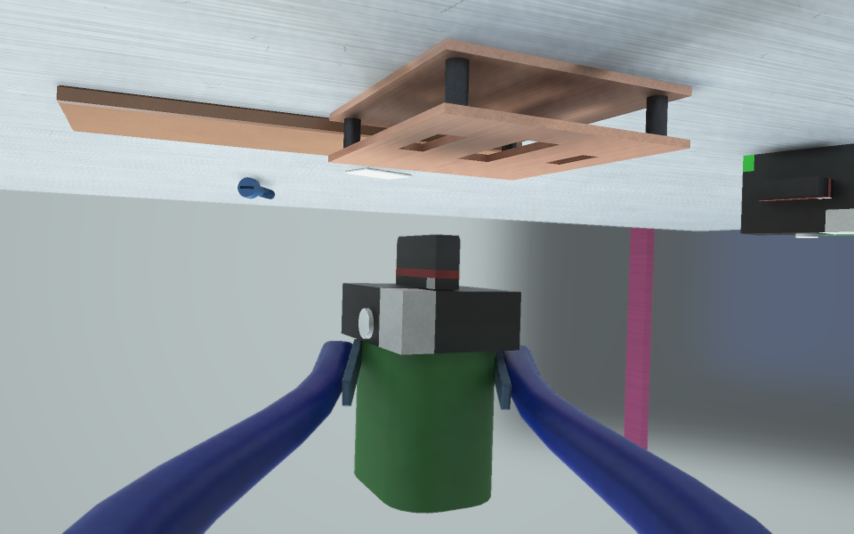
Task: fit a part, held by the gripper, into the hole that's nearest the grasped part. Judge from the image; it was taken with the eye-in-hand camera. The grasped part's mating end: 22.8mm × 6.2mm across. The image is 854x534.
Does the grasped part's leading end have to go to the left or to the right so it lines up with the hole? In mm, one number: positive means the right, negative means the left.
0.1
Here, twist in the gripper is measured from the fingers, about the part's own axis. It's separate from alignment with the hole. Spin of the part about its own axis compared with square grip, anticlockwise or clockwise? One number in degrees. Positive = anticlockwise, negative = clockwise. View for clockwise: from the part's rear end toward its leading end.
-25
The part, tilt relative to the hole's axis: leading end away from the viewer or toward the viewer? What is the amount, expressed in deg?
0°
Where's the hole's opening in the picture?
(430, 143)
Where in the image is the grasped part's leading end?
(427, 236)
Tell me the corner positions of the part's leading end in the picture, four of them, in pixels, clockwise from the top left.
(398, 236), (435, 234), (458, 235), (419, 237)
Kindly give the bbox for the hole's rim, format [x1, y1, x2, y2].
[397, 133, 467, 151]
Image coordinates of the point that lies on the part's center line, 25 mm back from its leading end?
(424, 337)
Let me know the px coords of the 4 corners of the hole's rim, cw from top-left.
(397, 148), (439, 133), (467, 137), (423, 151)
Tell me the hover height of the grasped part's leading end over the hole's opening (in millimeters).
22.7
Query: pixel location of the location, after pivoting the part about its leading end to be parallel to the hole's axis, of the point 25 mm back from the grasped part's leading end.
(423, 337)
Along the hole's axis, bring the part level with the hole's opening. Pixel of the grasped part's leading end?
(429, 143)
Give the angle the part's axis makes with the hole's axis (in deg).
0
